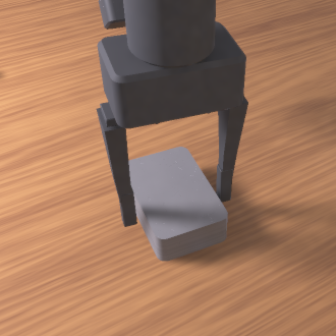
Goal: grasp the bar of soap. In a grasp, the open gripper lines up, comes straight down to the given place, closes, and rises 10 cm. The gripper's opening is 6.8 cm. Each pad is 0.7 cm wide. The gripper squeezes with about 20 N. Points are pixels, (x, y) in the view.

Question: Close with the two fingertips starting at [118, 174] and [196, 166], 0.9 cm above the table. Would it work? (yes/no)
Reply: no
